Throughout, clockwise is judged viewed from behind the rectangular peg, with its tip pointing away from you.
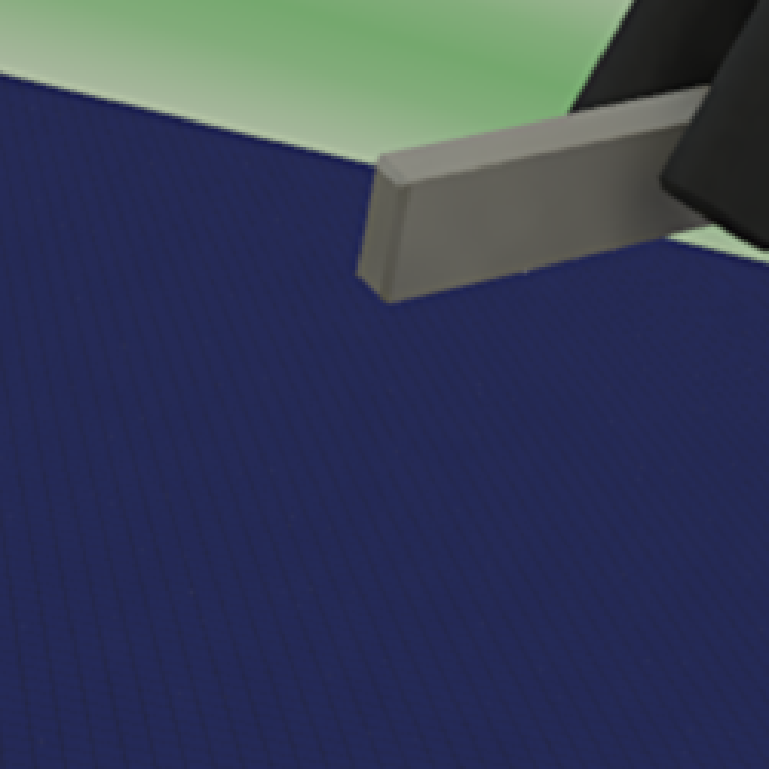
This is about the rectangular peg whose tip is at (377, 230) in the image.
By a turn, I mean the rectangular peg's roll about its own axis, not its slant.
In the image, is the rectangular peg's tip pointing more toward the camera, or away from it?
toward

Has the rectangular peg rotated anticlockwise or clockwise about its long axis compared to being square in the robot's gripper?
anticlockwise
